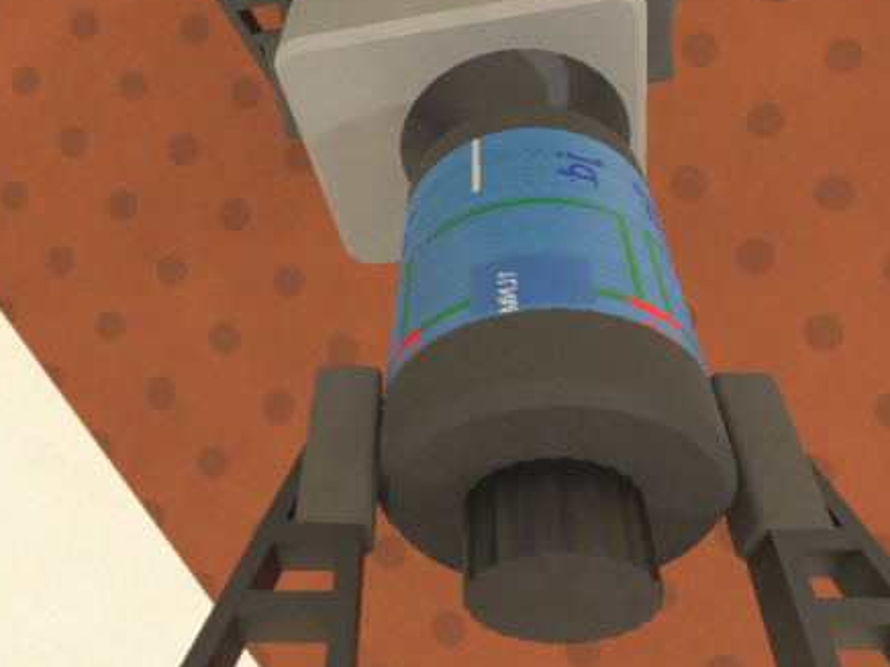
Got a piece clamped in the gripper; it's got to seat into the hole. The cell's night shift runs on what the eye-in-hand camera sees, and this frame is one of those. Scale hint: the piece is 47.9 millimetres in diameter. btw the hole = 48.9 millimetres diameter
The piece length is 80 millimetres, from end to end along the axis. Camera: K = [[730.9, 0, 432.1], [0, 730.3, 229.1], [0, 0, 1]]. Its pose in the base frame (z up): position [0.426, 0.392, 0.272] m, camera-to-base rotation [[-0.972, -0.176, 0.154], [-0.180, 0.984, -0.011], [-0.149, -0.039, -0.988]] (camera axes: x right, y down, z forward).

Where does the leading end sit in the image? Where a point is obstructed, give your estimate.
[524, 203]

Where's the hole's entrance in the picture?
[514, 150]

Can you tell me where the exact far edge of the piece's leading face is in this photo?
[534, 281]

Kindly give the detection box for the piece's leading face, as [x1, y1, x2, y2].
[418, 109, 633, 281]

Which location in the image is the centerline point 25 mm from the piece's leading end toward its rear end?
[532, 286]

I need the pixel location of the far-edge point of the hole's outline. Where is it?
[524, 231]

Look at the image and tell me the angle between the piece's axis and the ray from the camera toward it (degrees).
37°

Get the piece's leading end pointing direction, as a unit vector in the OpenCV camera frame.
[0.04, -0.63, 0.78]

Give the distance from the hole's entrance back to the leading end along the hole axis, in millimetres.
13 mm

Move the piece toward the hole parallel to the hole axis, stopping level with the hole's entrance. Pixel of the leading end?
[519, 164]

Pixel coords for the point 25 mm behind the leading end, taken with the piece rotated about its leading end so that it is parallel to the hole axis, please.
[536, 295]

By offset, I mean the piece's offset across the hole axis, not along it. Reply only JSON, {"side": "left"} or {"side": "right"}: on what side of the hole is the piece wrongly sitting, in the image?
{"side": "right"}

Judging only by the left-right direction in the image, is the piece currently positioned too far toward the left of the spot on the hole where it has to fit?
No

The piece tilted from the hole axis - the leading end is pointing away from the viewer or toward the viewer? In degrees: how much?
Away, 6°

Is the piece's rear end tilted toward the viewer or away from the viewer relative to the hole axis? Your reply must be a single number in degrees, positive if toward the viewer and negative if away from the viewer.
6

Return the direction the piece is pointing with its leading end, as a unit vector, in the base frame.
[0.19, -0.63, -0.75]

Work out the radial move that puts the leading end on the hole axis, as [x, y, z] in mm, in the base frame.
[1.6, -2.5, 3.1]

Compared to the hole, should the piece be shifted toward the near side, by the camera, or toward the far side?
Toward the near side, 4 mm.

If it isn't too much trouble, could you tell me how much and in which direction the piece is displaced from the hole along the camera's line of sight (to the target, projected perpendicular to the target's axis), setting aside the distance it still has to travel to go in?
4 mm away from the camera

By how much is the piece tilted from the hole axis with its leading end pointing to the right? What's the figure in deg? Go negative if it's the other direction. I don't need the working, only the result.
1

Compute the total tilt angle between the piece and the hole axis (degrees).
6°
